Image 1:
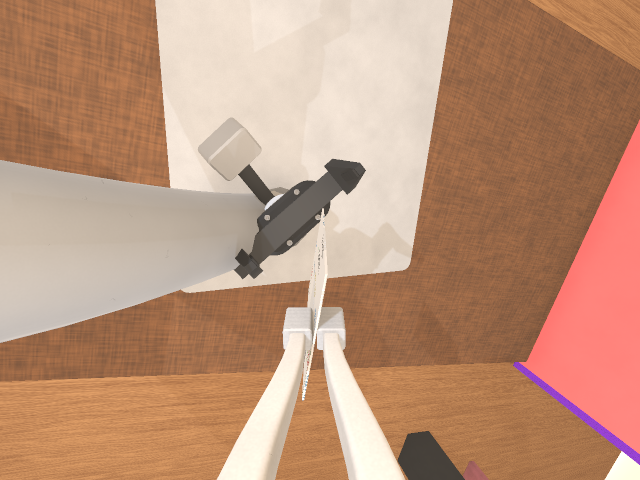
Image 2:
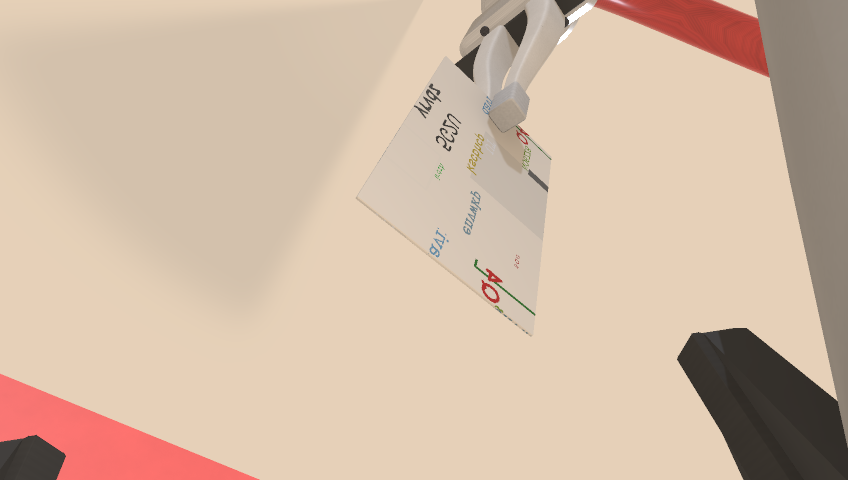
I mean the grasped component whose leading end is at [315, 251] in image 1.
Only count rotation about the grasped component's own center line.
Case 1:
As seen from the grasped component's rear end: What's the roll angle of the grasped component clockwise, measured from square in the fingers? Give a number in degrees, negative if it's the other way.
9
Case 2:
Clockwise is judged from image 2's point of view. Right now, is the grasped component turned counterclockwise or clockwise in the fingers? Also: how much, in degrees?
counterclockwise, 9°
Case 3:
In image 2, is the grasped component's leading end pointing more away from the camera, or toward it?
toward
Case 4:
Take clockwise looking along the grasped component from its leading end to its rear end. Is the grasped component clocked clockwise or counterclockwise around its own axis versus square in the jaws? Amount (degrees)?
counterclockwise, 9°
